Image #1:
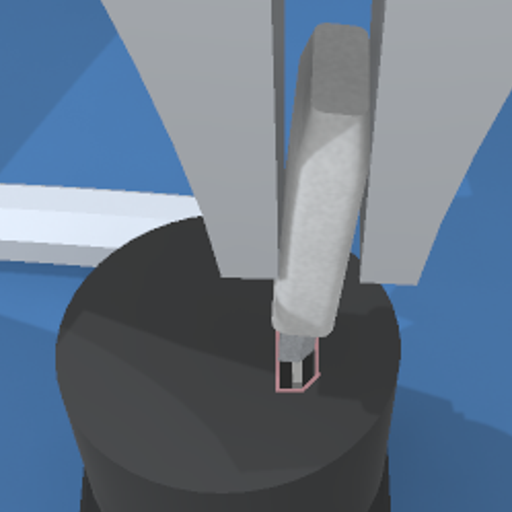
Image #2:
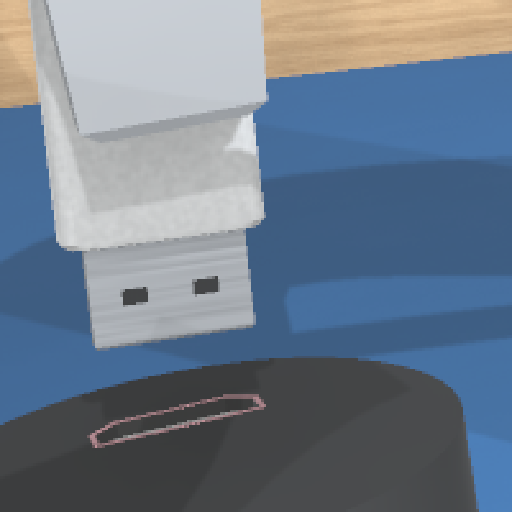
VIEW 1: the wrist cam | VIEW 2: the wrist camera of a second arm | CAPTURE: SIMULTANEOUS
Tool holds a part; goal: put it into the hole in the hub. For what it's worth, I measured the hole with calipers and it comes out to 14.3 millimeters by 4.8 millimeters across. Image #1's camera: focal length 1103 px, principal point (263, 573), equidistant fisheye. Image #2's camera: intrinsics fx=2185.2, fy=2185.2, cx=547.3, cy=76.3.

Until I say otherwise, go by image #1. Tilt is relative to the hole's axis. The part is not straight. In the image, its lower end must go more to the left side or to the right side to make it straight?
right
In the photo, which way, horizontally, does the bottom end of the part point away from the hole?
Left
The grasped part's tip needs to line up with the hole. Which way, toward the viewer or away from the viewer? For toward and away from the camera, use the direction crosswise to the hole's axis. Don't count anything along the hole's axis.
away
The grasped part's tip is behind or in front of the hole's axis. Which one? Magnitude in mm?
1.1 mm in front
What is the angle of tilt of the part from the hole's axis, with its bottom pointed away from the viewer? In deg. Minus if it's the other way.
4
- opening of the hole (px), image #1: (297, 345)
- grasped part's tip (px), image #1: (297, 317)
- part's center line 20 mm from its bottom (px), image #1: (313, 223)
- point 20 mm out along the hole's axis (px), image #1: (298, 249)
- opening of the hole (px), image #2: (175, 418)
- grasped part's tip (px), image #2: (173, 334)
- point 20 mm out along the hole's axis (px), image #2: (138, 202)
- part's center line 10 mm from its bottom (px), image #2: (160, 223)
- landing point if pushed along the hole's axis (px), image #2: (187, 415)
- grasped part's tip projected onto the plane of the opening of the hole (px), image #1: (297, 351)
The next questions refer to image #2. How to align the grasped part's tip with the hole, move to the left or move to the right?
left
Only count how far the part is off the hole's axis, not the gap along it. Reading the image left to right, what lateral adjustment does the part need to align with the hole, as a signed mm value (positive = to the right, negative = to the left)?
-1.0 mm
